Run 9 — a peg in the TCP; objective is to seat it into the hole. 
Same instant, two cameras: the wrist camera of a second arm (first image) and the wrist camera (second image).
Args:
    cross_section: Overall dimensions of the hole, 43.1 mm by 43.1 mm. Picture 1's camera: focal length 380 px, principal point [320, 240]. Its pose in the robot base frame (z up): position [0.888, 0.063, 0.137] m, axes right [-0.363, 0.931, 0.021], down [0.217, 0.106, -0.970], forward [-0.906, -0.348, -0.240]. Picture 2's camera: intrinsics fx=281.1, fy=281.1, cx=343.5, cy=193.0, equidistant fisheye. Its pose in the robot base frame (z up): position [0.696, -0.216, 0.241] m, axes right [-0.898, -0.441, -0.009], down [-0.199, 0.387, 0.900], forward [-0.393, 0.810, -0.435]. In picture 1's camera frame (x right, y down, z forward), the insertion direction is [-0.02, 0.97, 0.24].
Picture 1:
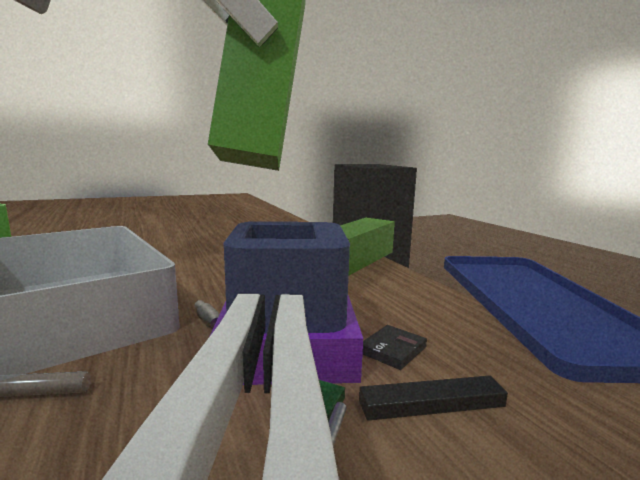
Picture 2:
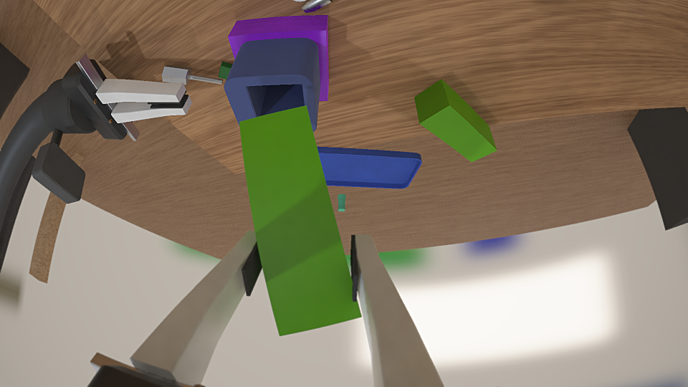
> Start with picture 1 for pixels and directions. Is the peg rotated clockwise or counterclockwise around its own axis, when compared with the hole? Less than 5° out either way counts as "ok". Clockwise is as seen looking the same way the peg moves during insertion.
ok
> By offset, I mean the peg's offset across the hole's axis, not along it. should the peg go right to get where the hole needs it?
yes
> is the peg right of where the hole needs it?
no
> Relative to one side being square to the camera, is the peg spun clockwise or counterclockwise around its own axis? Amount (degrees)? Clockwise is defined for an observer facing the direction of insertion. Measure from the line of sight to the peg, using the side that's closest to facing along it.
Clockwise, 8°
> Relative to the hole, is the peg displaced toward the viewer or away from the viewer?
Away from the viewer
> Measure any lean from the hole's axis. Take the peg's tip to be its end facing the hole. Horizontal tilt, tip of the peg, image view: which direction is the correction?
Right
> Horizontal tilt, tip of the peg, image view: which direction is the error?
Left
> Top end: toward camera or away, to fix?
toward
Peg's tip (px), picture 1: [246, 158]
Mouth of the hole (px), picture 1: [281, 230]
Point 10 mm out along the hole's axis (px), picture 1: [281, 215]
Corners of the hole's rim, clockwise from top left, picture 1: [251, 223], [313, 224], [316, 238], [243, 238]
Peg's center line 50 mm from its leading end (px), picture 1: [258, 82]
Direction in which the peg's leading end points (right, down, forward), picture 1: [-0.15, 0.99, -0.04]
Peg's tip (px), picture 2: [278, 130]
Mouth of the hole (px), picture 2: [278, 105]
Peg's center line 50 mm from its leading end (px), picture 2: [292, 203]
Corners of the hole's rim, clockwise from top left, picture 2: [246, 87], [301, 85], [306, 121], [258, 122]
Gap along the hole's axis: 44.4 mm
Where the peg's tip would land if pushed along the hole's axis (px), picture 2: [287, 84]
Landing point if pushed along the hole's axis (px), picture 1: [248, 226]
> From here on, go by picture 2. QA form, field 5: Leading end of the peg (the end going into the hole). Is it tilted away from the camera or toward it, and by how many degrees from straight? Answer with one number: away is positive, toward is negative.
-4°
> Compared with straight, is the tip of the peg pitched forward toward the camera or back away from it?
The tip is pitched forward toward the camera.
